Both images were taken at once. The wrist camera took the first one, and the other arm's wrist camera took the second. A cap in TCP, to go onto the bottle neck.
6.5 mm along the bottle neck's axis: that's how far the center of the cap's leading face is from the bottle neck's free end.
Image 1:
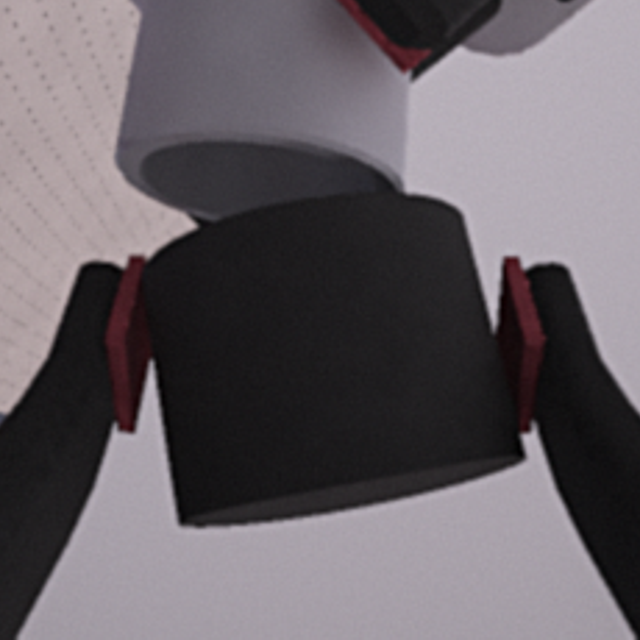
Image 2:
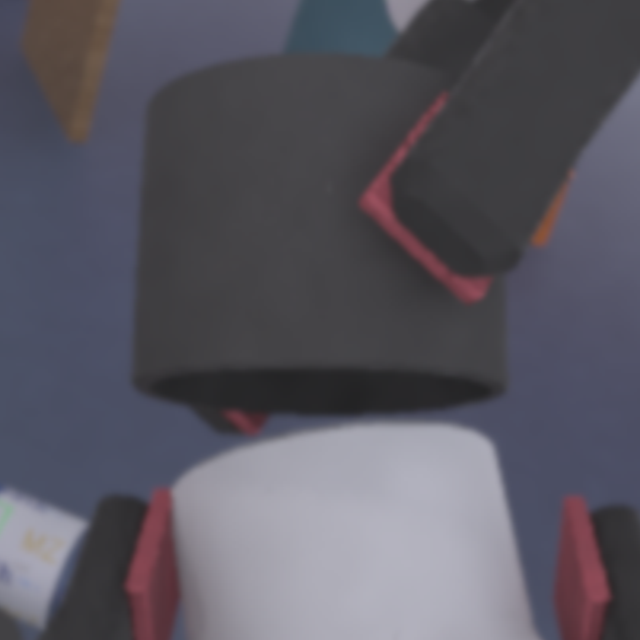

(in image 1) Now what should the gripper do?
Tilt the cap's tail end 15 degrees left and 3 degrees away from the camera, pivoting on its leading end. Move the cap 6.0 mm left and 3.0 mm towards the camera. Then guide it straight on.
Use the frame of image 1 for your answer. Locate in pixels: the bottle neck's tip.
[257, 187]
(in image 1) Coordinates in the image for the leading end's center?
[304, 254]
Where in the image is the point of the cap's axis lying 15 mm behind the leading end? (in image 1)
[329, 381]
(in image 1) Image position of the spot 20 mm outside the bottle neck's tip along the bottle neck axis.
[238, 359]
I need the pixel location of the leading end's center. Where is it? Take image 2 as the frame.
[320, 394]
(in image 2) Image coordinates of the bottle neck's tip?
[331, 476]
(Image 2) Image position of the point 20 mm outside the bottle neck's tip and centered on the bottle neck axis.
[303, 300]
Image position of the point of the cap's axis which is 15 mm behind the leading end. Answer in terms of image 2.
[321, 247]
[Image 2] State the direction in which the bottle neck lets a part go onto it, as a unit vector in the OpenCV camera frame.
[0.18, 0.81, -0.55]
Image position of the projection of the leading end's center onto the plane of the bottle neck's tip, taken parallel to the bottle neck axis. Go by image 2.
[330, 456]
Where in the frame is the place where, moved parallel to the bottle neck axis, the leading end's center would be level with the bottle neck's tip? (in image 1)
[309, 201]
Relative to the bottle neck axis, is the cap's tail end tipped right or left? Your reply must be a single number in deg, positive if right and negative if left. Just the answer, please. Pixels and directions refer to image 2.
9
